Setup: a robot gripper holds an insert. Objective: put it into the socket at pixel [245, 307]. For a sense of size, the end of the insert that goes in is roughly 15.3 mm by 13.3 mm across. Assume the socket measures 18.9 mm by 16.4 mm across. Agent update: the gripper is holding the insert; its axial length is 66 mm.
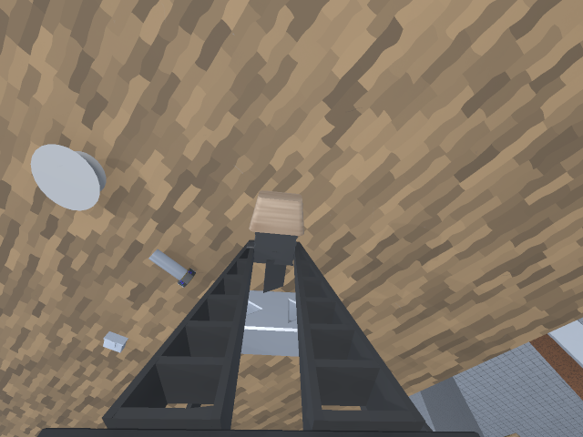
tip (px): [270, 285]
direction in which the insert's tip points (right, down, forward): [-0.11, 0.89, 0.45]
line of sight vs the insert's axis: 47.1°
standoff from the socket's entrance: 22.7 mm
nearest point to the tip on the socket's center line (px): [244, 285]
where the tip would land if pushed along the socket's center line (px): [269, 308]
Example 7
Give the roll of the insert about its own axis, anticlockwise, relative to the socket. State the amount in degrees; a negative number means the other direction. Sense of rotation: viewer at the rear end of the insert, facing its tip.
1.7
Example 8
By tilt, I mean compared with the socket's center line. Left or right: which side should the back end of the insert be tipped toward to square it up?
Left
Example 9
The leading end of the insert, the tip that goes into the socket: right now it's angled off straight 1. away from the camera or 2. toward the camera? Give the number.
2
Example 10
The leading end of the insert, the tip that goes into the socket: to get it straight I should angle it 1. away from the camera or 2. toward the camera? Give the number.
1
